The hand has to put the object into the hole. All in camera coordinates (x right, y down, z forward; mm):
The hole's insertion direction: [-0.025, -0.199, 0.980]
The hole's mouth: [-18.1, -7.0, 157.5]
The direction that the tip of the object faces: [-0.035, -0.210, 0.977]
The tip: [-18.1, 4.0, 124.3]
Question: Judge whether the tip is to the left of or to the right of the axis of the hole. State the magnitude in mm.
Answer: left, 0.8 mm
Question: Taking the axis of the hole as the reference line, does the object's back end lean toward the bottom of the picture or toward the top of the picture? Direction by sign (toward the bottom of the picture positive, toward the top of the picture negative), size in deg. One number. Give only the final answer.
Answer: +1
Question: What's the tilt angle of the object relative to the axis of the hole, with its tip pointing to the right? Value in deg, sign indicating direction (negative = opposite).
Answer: -1
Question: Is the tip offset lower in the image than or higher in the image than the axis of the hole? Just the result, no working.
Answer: lower
